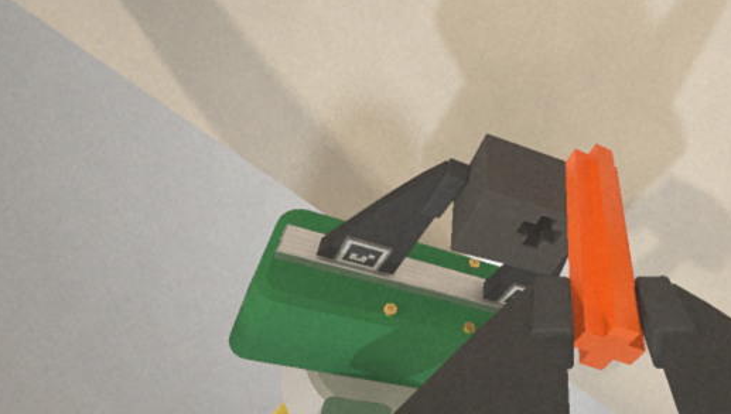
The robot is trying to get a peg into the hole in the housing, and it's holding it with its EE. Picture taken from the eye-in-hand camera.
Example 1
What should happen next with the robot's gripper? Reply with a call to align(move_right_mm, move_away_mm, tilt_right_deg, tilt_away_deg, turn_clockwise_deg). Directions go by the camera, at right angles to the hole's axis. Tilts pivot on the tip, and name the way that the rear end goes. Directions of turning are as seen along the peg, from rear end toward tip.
align(-18.6, 27.5, 6, 4, 0)
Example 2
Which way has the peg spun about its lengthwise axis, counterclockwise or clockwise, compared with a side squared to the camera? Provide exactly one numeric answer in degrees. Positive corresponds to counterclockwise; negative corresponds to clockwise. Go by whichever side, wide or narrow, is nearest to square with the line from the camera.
-35
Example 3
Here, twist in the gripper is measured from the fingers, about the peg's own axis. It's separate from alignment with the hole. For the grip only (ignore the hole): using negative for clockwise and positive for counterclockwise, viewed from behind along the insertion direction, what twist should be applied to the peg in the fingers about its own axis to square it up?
29°
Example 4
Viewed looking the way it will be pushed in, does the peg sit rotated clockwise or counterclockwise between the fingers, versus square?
clockwise
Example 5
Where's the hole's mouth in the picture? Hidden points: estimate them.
(540, 233)
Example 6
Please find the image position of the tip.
(591, 164)
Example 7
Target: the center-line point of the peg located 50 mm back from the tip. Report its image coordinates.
(605, 309)
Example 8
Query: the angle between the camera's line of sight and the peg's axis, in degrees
37 deg
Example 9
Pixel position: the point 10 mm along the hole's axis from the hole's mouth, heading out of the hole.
(542, 257)
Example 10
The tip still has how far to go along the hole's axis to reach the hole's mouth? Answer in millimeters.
3 mm
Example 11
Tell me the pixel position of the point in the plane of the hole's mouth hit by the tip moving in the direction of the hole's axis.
(589, 157)
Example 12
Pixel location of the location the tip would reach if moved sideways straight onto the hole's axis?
(540, 240)
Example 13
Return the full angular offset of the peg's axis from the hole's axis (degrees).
7 deg
